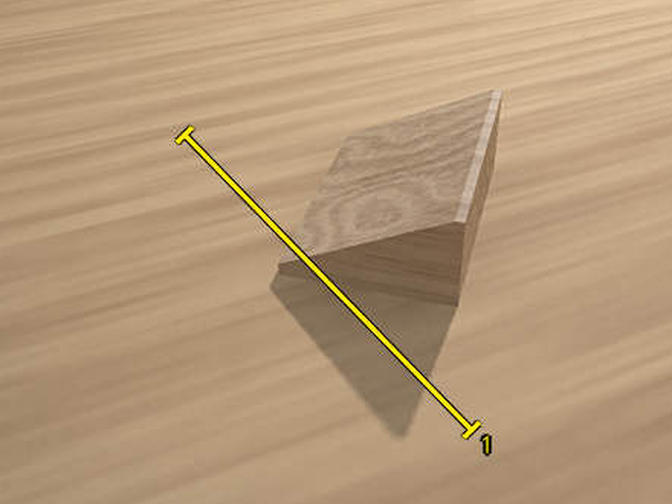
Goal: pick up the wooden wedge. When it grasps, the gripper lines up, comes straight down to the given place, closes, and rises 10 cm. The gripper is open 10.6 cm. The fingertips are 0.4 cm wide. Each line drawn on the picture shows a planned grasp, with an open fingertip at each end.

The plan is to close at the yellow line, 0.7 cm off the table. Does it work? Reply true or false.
false
